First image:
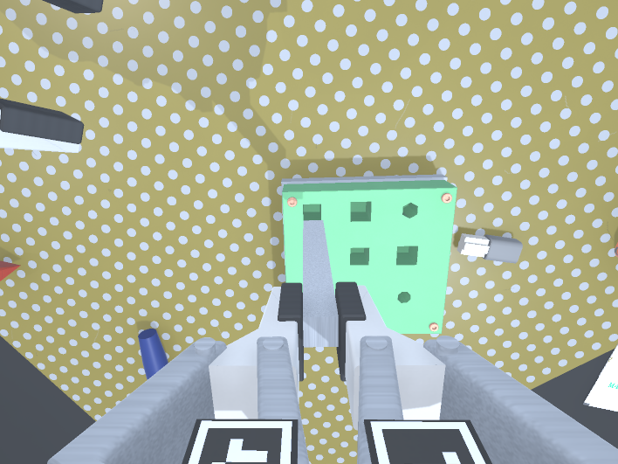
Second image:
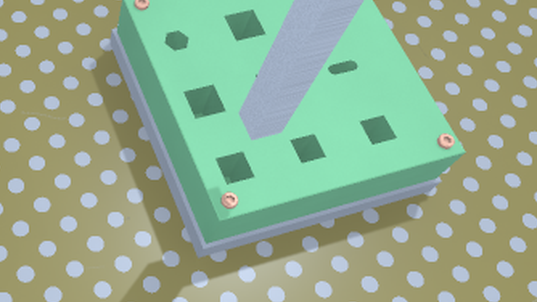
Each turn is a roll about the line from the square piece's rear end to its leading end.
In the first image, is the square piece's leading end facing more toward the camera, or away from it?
Away
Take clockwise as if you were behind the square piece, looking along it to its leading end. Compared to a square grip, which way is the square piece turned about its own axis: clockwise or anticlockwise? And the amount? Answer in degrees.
0°
